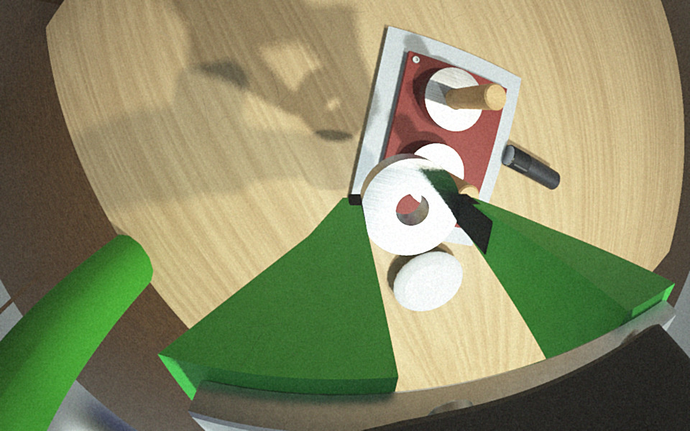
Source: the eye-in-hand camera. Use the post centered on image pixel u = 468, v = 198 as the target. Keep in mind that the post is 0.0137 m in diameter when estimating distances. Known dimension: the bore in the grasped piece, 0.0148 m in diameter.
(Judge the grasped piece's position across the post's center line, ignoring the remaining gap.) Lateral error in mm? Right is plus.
-34.7 mm
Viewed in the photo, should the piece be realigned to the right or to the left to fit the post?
Right
